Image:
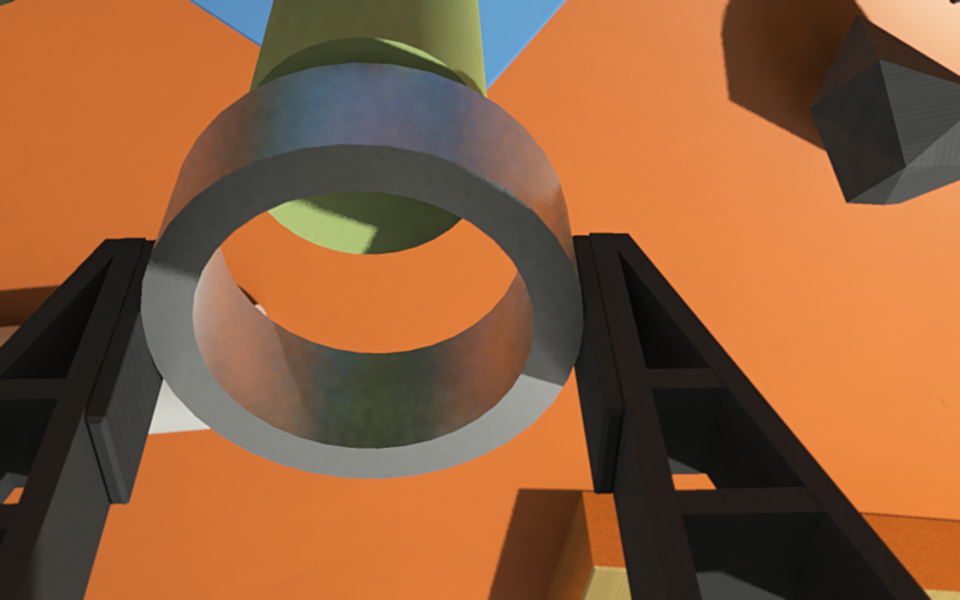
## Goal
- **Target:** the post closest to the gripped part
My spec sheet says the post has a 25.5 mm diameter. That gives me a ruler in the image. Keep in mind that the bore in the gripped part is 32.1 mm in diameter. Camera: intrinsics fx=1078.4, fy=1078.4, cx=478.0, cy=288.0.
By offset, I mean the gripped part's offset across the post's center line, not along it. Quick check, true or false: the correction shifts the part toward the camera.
True

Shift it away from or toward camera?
Toward

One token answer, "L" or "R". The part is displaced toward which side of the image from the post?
R
